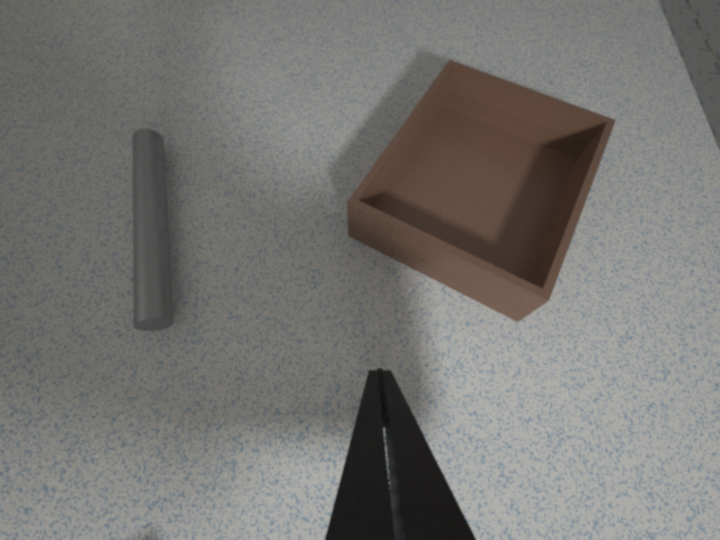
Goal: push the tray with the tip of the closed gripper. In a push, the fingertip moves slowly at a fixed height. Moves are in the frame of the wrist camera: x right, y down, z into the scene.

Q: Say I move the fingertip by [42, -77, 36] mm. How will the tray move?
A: It slides along with almost no turn.
